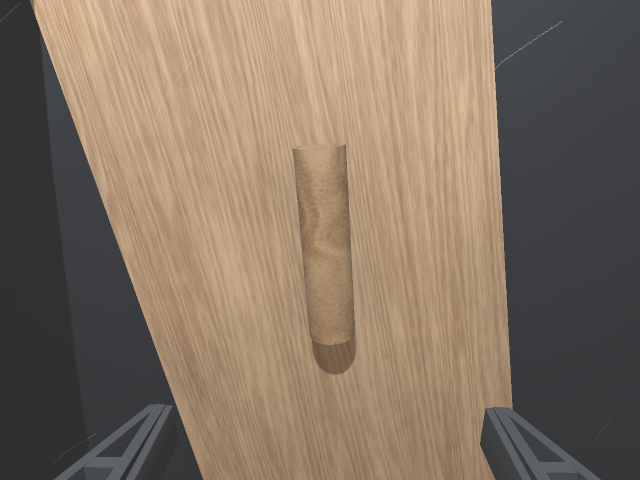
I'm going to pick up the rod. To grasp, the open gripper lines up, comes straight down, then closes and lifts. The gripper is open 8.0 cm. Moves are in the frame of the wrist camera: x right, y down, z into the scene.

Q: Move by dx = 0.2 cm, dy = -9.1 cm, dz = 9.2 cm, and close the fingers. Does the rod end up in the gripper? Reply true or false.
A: true
